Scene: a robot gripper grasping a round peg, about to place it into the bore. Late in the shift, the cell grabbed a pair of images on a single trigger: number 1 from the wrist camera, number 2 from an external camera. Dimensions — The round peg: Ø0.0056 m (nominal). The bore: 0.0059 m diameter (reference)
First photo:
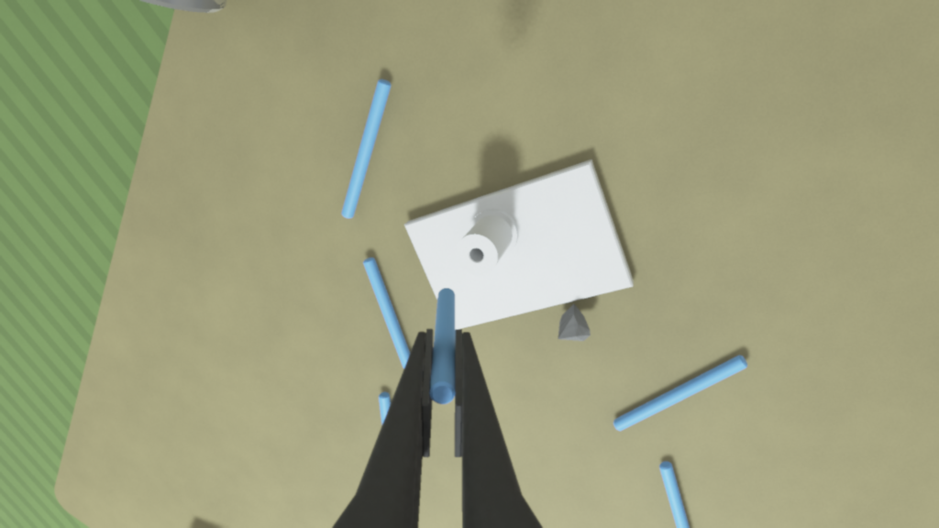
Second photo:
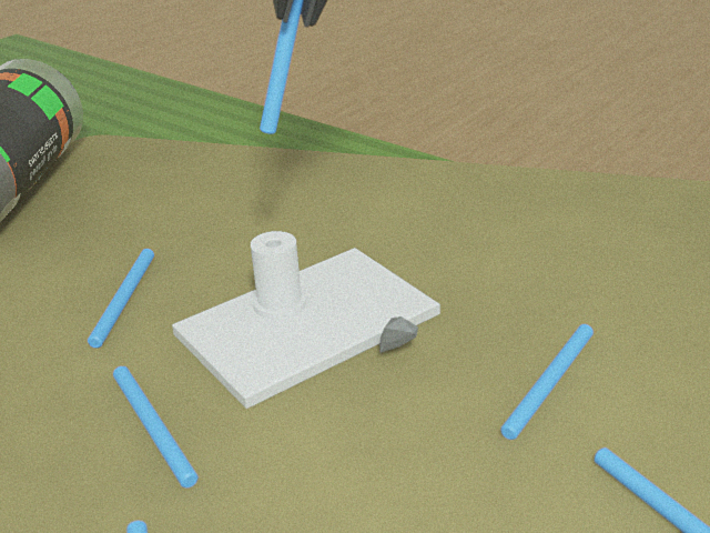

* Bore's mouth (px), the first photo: (476, 255)
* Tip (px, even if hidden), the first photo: (446, 295)
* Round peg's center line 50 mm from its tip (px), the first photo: (443, 364)
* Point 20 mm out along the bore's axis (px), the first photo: (460, 274)
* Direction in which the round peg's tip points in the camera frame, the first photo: [-0.02, -0.29, 0.96]
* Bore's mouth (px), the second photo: (273, 242)
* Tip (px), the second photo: (267, 131)
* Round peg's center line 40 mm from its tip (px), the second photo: (291, 17)
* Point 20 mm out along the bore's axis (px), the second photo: (267, 195)
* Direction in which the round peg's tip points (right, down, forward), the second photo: [-0.23, 0.90, 0.37]
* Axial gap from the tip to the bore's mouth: 43.1 mm
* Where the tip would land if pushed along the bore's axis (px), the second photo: (278, 238)
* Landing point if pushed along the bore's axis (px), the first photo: (482, 249)

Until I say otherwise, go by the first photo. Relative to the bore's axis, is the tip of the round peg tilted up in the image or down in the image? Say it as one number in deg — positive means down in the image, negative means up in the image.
5.8

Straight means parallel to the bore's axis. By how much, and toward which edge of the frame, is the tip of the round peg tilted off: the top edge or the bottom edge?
5.8° toward the bottom edge

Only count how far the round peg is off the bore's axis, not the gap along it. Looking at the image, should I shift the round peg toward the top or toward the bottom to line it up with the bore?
Shift it toward the bottom of the image.

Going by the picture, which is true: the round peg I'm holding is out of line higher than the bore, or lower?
higher

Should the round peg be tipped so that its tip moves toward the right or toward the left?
Its tip should move toward the right.

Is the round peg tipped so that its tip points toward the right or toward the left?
Its tip points toward the left.

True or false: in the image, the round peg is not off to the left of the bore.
True

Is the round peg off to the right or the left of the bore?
It's off to the right.

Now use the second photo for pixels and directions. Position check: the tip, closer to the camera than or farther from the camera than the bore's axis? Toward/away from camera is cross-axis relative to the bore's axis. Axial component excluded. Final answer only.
Farther
